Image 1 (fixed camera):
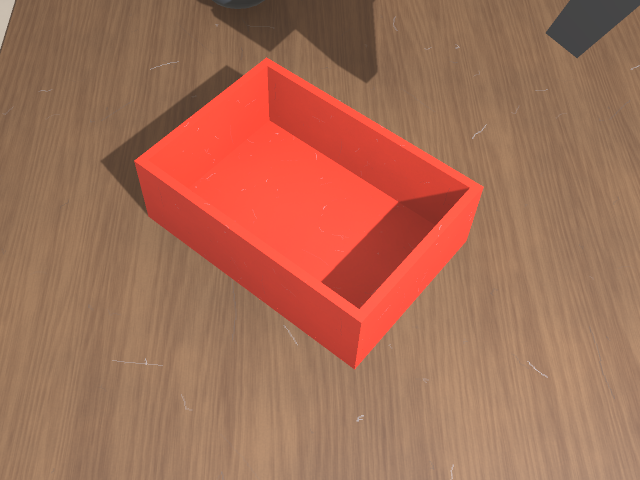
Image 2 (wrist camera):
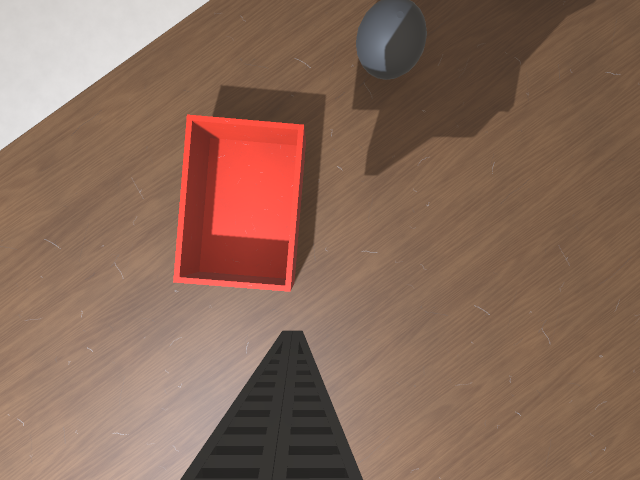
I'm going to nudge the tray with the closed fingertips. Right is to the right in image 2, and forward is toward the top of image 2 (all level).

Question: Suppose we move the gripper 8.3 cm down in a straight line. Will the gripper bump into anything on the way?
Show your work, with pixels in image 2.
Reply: Path of the gripper's tip: (292, 343) to (301, 303)
Height above the table: 11.5 cm to 3.2 cm
Nothing is in the way.
Answer: No.
